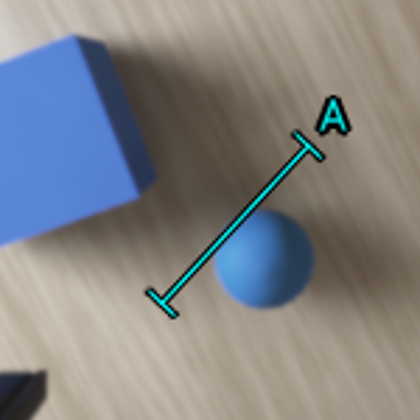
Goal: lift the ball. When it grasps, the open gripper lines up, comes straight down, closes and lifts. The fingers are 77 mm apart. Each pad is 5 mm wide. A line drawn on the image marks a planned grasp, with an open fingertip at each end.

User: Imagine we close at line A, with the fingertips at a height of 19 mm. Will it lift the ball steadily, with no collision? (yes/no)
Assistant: no
